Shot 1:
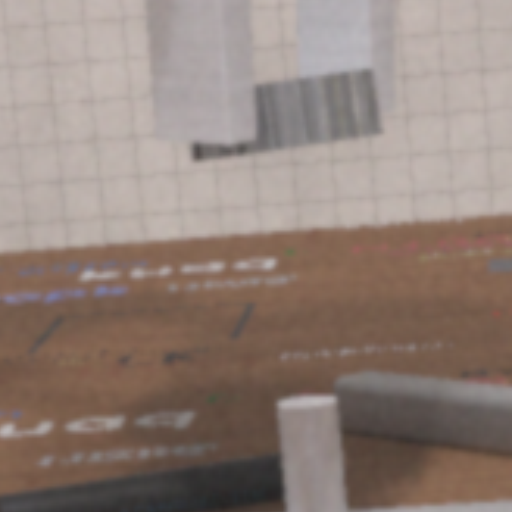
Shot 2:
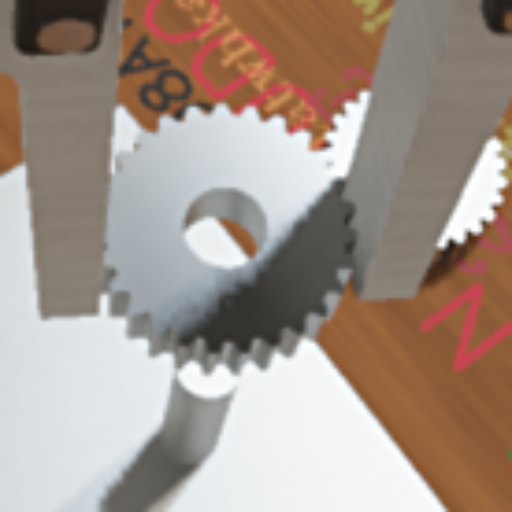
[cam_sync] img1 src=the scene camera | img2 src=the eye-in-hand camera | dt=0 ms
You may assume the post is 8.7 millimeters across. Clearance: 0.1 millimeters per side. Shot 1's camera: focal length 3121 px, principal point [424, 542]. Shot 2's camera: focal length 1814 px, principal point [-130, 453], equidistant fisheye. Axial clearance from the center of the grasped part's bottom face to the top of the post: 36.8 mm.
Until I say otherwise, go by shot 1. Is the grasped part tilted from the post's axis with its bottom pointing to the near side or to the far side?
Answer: Near side
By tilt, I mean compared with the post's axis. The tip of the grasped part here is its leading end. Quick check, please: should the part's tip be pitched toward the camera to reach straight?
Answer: No
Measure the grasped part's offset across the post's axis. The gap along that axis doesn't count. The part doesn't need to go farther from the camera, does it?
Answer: No, it doesn't.
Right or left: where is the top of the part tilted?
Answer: left
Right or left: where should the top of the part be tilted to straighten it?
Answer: right
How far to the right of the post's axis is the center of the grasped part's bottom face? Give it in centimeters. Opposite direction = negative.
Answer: 0.05
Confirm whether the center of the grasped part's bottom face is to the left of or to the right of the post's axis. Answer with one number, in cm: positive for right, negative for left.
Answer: 0.05
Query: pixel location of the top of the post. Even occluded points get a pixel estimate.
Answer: [307, 401]
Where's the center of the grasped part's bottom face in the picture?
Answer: [287, 148]
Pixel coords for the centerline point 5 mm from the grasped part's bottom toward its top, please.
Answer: [282, 113]
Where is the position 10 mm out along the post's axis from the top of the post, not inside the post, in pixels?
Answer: [301, 334]
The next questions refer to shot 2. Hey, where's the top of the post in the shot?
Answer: [209, 364]
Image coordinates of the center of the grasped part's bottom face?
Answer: [218, 255]
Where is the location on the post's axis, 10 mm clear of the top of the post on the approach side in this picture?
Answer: [217, 334]
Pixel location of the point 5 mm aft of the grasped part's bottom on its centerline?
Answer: [222, 240]
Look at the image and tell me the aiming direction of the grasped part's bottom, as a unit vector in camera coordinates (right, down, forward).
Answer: [0.10, 0.22, 0.97]
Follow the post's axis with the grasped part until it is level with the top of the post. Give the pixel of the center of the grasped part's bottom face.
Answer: [188, 377]
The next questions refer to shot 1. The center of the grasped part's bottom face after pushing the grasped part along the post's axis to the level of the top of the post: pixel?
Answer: [310, 397]
